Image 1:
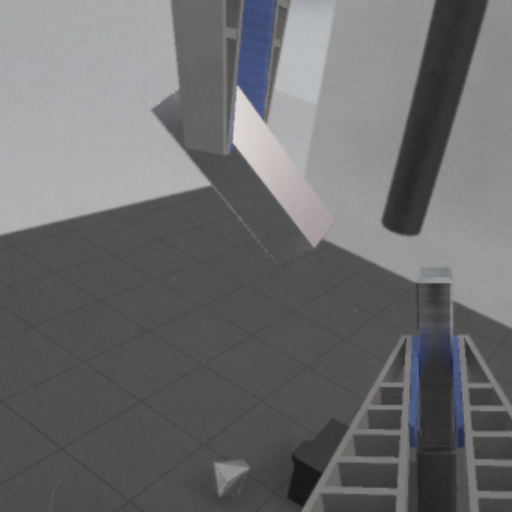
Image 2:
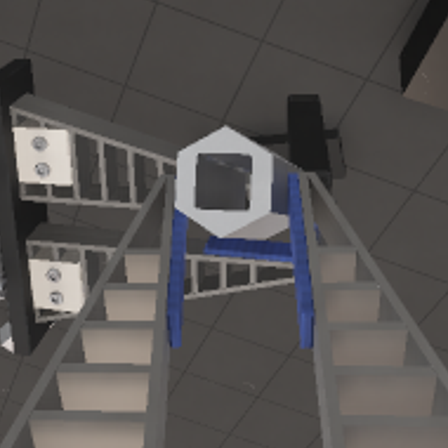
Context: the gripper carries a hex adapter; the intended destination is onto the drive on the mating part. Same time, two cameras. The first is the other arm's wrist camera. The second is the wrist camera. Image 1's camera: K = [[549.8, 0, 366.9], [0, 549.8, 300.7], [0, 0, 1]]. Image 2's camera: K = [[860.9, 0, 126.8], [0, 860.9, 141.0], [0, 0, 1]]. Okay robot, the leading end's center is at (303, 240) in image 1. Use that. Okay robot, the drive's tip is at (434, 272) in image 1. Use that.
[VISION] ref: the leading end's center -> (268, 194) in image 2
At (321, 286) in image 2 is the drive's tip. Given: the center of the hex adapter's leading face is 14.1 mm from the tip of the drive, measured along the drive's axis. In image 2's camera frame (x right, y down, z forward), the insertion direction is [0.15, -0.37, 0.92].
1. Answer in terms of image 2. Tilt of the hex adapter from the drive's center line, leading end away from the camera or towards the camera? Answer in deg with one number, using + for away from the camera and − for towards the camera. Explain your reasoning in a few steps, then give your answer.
Leading end at (268, 194)
30 mm back along its center line: (238, 186)
If it were straight, that would be at (267, 262)
The difference has a component of 68.0 px towards the camera
At about 4.78 px/mm, that's 68.0 / 4.78 = 14.2 mm
Its back end leans asin(14.2 / 30) = 28° that way, so its leading end points away from the camera
Answer: +28
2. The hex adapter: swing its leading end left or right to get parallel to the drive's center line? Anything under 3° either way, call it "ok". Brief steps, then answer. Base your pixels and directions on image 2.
Leading end at (268, 194)
30 mm back along its center line: (238, 186)
If it were straight, that would be at (267, 262)
The difference has a component of 24.3 px left
At about 5.39 px/mm, that's 24.3 / 5.39 = 4.5 mm
Its back end leans asin(4.5 / 30) = 9° that way, so its leading end points right
Answer: left
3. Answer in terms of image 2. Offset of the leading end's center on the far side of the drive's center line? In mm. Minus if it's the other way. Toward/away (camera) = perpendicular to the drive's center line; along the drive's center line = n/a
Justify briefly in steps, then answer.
Image 2: leading end at (268, 194), drive at (321, 286)
Image 1: leading end at (303, 240), drive at (434, 272)
Let g be the gap along the axis, d the offset away from image 2's camera, and s the offset to the right in image 2
s ≈ -10.9 mm
In image 2 it looks -20.7 mm out along the axis: 0.52 g + 0.85 d + 0.04 s = -20.7
In image 1 it looks 8.3 mm out along the axis: 0.93 g + 0.02 d + 0.37 s = 8.3
Solving: g = 14.0 mm, d = -32.4 mm
Answer: -32.4
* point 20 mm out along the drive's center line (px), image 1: (433, 198)
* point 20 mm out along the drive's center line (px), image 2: (325, 334)
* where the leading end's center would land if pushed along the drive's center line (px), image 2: (268, 168)
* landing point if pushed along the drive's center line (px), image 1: (309, 293)
